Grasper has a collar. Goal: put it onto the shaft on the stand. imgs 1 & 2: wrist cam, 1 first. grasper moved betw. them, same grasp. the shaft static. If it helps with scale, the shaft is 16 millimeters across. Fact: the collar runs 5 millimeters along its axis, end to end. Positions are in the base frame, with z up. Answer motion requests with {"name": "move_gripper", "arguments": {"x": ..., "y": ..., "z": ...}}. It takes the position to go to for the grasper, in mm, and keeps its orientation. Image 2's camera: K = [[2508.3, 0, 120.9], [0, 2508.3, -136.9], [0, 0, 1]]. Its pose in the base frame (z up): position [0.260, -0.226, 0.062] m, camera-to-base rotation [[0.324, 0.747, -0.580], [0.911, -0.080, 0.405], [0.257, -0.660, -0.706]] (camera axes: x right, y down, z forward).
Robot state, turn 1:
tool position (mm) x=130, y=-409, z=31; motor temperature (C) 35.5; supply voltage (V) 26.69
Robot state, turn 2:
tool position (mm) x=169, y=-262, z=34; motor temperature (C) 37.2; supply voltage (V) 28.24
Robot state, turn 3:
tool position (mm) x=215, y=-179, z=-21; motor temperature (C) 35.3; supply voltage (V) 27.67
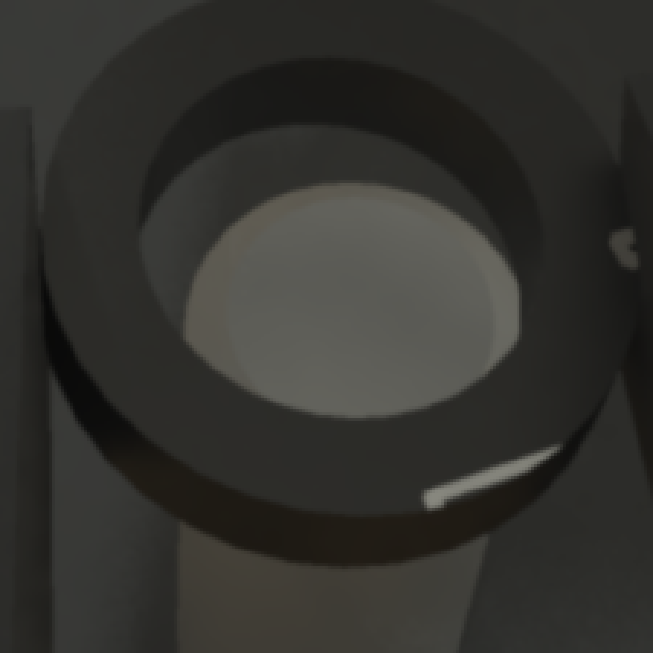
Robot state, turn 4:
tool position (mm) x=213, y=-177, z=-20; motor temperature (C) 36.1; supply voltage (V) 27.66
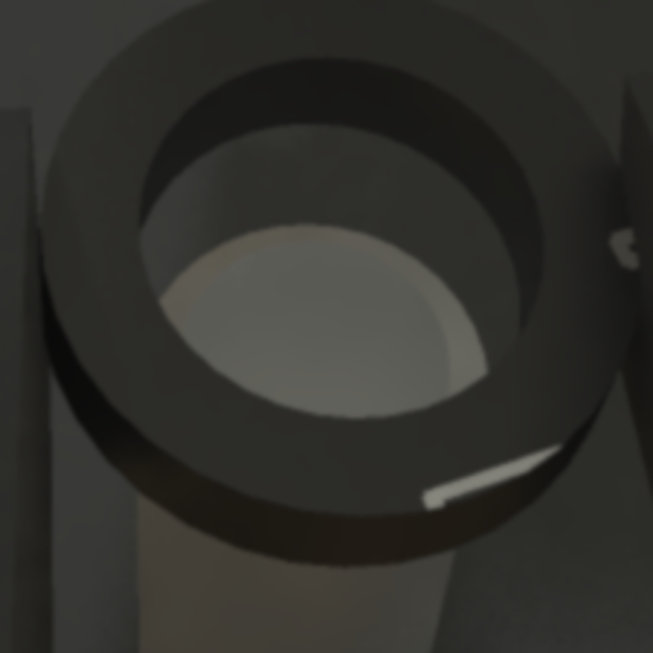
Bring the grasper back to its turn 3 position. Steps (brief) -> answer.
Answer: Now at x=213, y=-177, z=-20
Move by x=2, y=-2, z=-1
x: 213 + 2 = 215
y: -177 - 2 = -179
z: -20 - 1 = -21
Answer: {"name": "move_gripper", "arguments": {"x": 215, "y": -179, "z": -21}}
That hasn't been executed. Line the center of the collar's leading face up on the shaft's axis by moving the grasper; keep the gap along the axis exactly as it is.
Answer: {"name": "move_gripper", "arguments": {"x": 212, "y": -177, "z": -20}}
